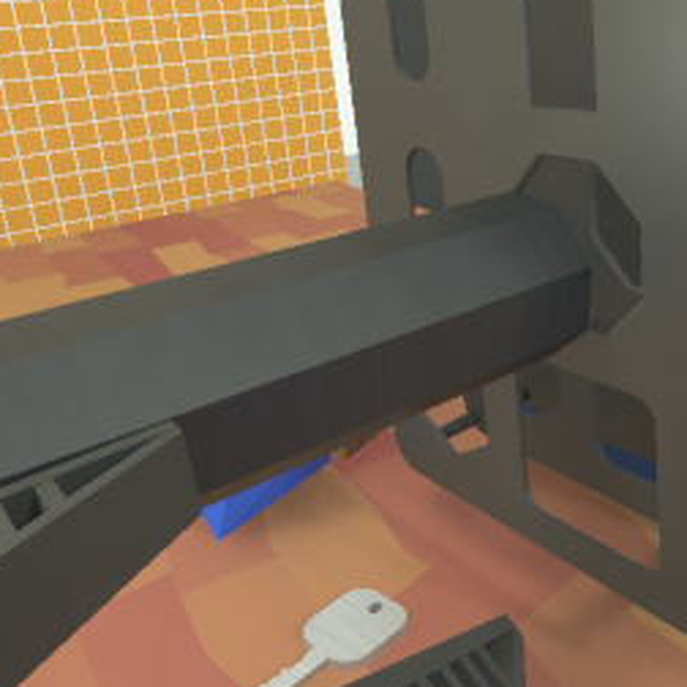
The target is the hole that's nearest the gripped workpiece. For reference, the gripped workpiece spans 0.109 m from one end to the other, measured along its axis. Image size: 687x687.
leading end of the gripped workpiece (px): [536, 272]
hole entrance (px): [570, 247]
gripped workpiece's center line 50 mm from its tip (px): [337, 341]
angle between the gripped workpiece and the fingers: 4.7°
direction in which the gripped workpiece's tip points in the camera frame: [0.73, -0.22, 0.65]
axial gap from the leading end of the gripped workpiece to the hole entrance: 6.4 mm
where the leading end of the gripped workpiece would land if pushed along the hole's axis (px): [556, 264]
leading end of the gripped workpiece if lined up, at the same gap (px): [550, 255]
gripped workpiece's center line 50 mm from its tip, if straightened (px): [339, 346]
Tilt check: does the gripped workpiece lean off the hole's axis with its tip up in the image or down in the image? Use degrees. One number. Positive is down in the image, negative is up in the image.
1.2
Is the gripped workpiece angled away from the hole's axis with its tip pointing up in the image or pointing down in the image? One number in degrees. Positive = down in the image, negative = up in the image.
1.2
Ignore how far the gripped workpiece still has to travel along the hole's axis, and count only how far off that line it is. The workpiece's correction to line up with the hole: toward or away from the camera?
Toward
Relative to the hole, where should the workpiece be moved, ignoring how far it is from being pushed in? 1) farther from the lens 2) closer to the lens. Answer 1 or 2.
2
